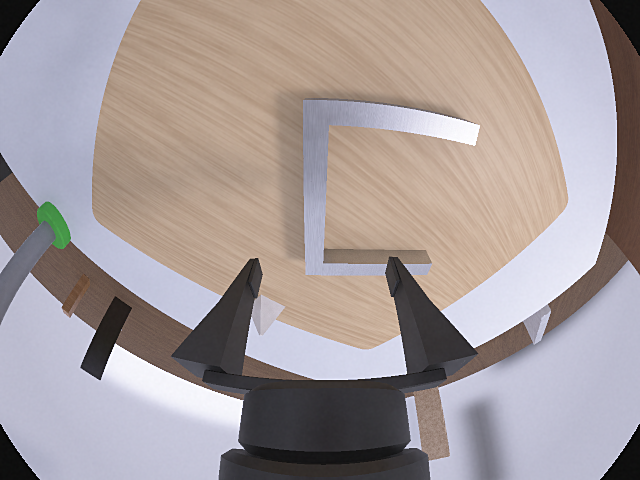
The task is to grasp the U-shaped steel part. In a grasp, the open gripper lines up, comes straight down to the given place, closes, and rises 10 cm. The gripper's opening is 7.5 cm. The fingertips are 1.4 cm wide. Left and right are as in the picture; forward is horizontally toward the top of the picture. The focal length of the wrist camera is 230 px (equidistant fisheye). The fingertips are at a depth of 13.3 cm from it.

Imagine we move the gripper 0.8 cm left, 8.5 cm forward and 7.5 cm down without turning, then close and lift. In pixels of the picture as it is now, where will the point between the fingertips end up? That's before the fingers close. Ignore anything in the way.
(312, 97)

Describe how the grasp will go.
A finger hits the U-shaped steel part on the way in.

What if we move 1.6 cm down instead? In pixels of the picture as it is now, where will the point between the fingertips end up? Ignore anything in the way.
(323, 248)

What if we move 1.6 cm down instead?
(323, 248)

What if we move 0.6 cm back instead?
(323, 273)

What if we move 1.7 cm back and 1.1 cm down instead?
(323, 271)

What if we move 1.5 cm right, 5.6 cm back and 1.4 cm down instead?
(341, 301)

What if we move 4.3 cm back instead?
(323, 307)

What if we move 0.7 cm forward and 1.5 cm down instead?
(323, 239)

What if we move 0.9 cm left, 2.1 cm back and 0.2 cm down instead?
(309, 285)
